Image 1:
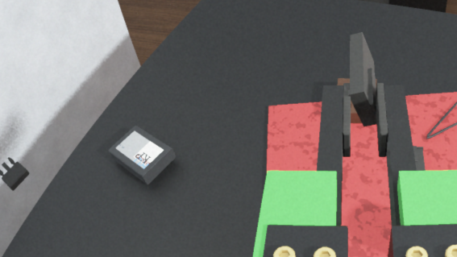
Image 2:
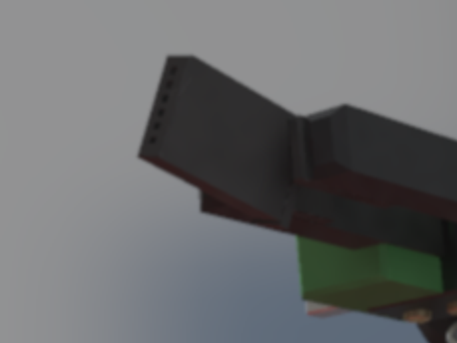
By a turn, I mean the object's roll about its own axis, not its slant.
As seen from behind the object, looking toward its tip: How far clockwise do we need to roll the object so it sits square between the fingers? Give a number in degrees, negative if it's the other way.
18
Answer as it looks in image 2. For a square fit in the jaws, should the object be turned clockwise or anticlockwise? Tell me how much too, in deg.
18° anticlockwise
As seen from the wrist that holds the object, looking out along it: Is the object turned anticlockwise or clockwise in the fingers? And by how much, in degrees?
18° anticlockwise
